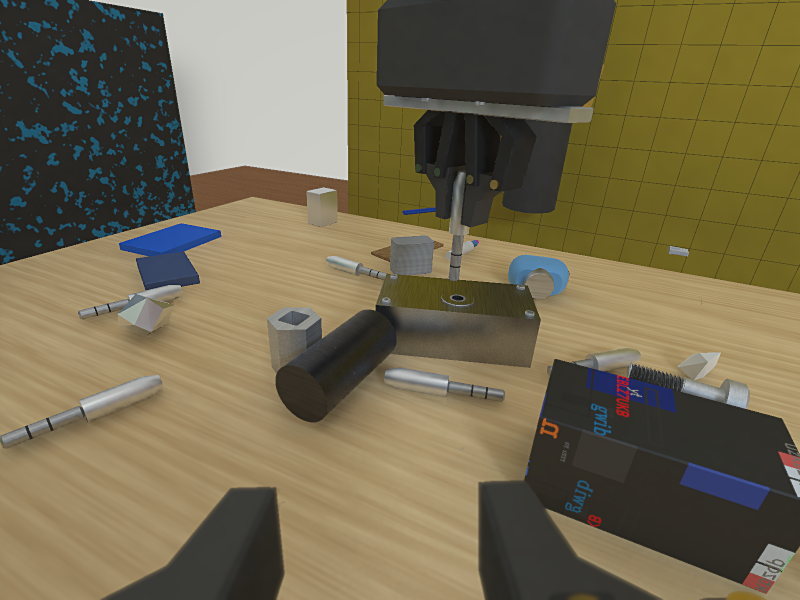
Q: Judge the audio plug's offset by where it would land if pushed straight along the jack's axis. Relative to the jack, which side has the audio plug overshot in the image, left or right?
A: Left
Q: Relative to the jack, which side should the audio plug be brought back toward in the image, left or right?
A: Right
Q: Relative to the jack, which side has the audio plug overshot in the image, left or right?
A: Left
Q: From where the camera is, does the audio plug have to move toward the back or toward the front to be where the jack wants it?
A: front
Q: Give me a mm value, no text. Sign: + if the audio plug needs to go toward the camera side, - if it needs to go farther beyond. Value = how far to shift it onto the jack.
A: 4
